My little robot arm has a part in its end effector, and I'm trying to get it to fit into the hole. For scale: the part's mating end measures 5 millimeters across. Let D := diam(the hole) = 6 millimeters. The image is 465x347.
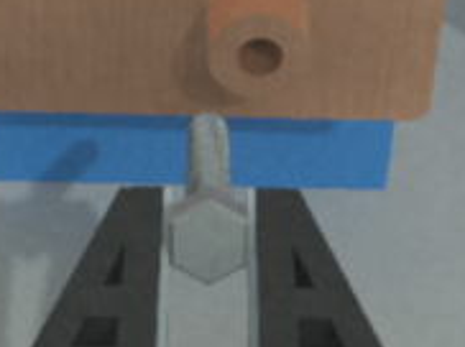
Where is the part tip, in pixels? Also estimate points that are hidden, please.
x=207, y=131
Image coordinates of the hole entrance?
x=259, y=57
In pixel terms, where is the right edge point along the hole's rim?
x=283, y=56
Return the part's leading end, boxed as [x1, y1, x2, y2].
[187, 112, 226, 149]
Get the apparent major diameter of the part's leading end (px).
39 px
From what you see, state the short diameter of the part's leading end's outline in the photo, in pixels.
37 px
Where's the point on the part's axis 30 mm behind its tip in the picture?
x=208, y=222
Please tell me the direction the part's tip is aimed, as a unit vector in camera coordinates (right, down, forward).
[-0.01, -0.16, 0.99]
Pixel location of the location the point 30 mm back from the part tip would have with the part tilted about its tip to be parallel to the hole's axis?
x=209, y=314
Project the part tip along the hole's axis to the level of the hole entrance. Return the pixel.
x=206, y=85
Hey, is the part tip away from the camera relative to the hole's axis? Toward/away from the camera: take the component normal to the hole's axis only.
yes
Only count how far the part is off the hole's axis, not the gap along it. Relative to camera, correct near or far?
Near
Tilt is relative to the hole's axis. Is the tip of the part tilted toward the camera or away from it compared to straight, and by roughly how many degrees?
Away from the camera, 21°
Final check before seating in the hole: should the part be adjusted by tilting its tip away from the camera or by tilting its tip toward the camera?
It should be adjusted by tilting its tip 21° toward the camera.
